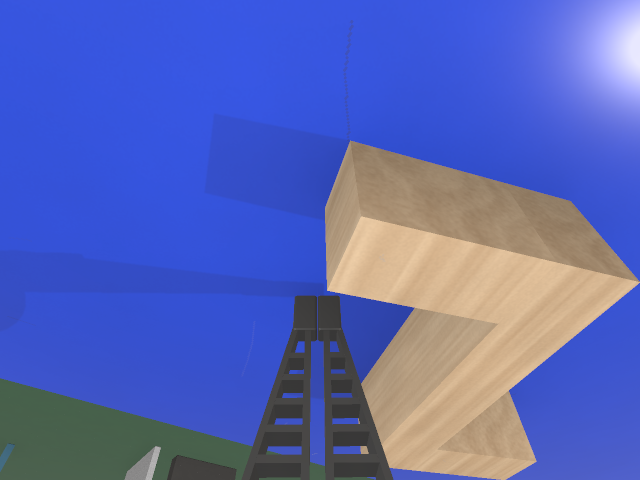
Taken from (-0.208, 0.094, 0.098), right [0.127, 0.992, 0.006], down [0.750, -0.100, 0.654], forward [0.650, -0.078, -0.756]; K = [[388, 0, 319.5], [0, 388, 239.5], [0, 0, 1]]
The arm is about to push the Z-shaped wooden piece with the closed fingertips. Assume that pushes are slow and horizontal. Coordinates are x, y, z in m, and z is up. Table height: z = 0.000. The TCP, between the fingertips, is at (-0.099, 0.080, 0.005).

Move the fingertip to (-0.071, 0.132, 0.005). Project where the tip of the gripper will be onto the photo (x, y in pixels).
(455, 334)

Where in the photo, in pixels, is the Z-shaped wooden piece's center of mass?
(448, 355)

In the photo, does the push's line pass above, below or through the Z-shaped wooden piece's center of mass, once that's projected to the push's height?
Through it

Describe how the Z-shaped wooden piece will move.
It slides along with almost no turn.

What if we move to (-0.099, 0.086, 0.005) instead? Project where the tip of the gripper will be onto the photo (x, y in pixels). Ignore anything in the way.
(334, 300)

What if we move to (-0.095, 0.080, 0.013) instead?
(318, 324)

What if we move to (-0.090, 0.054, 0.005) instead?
(256, 321)

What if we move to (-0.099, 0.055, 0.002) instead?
(253, 301)

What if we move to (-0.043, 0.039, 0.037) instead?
(236, 458)
